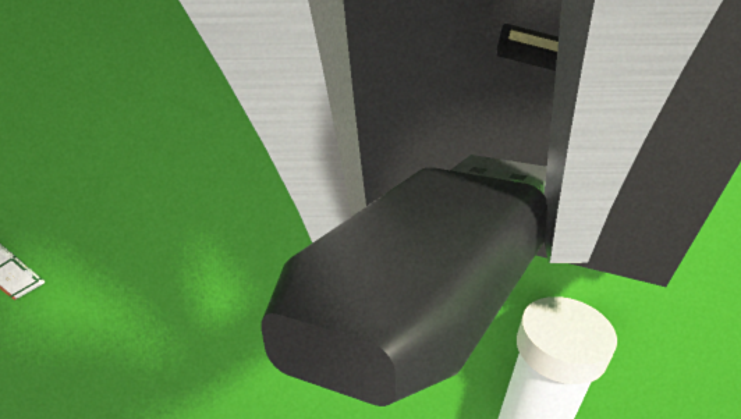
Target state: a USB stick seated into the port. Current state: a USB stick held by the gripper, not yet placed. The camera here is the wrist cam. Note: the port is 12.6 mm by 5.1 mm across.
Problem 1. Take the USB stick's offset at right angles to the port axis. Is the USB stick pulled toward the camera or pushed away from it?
pushed
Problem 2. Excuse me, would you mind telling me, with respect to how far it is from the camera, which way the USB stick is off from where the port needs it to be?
Too far from the camera
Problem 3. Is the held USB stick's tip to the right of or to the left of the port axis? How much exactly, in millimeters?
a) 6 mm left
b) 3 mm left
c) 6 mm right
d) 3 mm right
b
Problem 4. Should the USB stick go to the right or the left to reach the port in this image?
The right
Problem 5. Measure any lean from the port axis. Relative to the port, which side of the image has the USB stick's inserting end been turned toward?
Right
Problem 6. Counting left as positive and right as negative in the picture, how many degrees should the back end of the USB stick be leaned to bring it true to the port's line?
-16°
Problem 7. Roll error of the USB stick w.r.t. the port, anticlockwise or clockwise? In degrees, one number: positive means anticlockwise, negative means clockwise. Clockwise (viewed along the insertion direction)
+12
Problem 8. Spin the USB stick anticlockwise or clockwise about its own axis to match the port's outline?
Clockwise
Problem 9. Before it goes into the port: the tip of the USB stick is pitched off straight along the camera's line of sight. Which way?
Away from the lens
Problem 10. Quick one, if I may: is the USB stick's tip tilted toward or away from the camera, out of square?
Away
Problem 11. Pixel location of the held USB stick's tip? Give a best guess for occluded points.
(510, 176)
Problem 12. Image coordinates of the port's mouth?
(537, 49)
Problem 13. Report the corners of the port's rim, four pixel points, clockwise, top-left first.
(503, 22), (581, 42), (570, 74), (495, 55)
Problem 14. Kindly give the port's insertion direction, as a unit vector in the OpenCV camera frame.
[0.13, -0.61, 0.78]
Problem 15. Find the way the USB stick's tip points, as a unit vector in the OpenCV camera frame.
[0.40, -0.46, 0.79]
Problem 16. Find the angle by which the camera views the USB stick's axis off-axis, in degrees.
26°
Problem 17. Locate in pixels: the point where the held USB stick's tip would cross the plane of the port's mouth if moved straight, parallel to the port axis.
(516, 111)
